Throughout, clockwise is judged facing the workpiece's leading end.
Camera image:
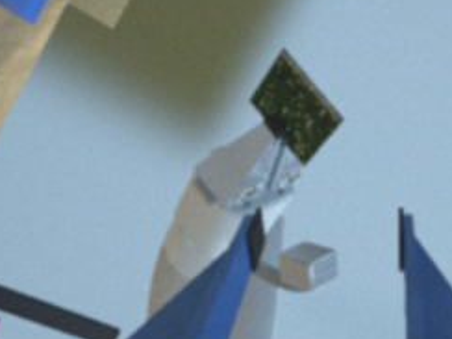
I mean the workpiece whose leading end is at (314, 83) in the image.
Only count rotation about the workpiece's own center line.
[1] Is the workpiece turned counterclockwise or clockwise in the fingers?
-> Counterclockwise
